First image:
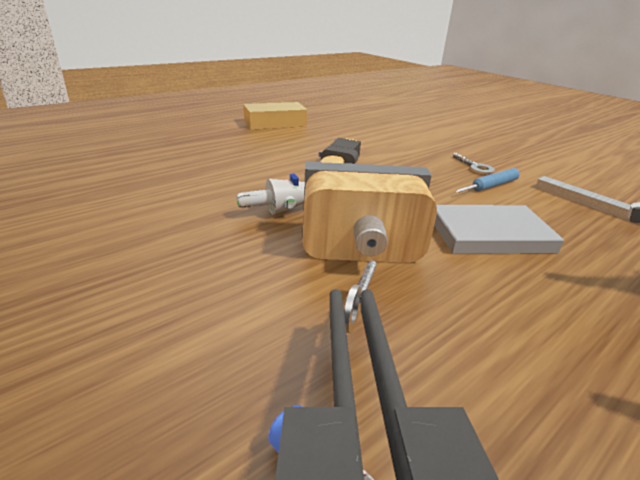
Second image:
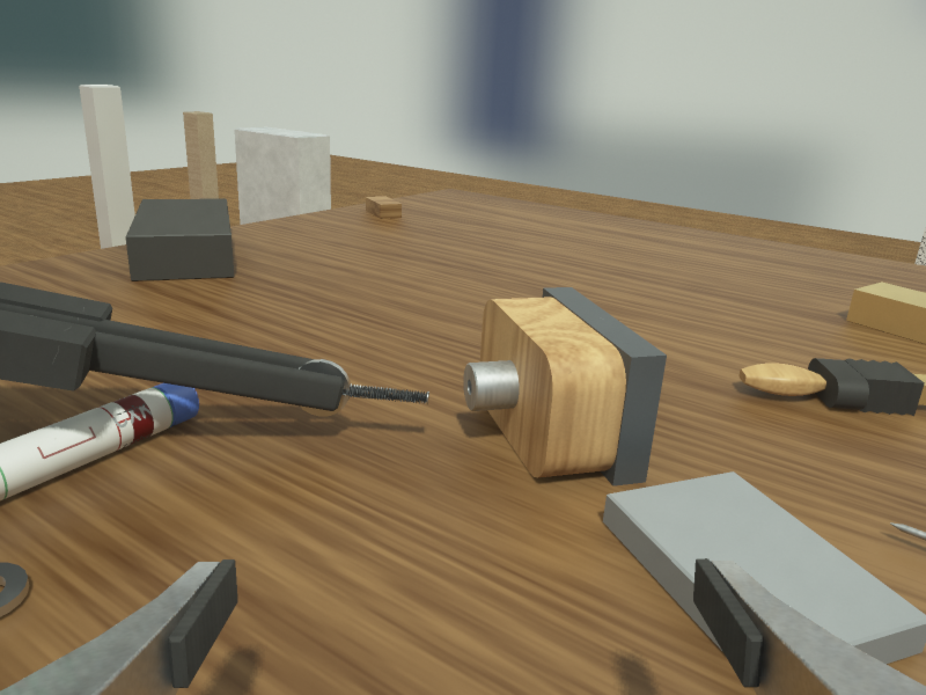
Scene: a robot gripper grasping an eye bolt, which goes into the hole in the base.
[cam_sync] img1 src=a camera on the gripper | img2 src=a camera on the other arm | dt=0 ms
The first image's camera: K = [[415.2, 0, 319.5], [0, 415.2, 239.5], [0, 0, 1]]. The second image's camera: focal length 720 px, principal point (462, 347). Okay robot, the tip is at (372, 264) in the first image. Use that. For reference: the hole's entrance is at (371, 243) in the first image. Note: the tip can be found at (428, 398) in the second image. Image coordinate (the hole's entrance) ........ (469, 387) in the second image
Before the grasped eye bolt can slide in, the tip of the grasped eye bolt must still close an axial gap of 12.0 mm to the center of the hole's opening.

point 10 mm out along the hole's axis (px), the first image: (374, 255)
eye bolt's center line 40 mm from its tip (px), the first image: (345, 324)
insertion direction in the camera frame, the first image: [0.00, -0.52, 0.85]
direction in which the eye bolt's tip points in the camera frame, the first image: [0.33, -0.46, 0.83]
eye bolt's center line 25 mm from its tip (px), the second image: (343, 390)
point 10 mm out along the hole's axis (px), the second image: (436, 389)
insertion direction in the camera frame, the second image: [0.96, -0.05, 0.27]
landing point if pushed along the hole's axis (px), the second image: (468, 395)
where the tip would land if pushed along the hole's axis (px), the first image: (369, 248)

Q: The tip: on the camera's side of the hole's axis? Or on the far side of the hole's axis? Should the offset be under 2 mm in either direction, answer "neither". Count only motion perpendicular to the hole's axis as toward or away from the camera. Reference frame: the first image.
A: far side

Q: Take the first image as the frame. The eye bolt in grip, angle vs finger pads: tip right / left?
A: right

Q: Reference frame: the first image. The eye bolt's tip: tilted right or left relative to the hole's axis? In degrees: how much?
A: right, 18°

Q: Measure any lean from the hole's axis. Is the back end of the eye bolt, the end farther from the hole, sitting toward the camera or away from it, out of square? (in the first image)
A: Toward the camera

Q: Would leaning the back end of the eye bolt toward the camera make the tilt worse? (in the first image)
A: Yes

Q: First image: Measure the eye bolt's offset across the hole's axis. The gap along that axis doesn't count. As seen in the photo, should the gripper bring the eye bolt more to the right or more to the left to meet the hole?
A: It should bring it more to the right.

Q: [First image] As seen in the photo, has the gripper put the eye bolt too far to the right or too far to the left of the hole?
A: It has put it too far to the left.

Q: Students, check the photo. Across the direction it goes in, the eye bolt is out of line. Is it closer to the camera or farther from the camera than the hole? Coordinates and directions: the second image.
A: Farther

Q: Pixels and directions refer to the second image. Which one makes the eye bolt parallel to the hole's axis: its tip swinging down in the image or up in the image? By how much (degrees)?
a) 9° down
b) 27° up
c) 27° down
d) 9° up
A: d

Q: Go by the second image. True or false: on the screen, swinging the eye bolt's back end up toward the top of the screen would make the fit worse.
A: True
